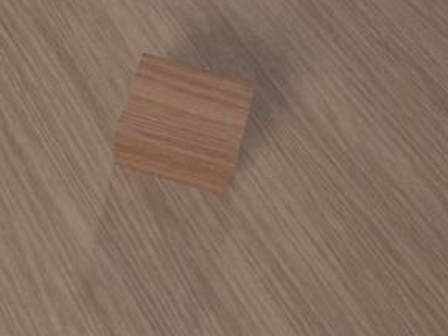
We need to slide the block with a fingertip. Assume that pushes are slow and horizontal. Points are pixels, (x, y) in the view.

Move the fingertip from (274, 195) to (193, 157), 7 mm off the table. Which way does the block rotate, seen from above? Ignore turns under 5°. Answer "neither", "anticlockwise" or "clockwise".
clockwise
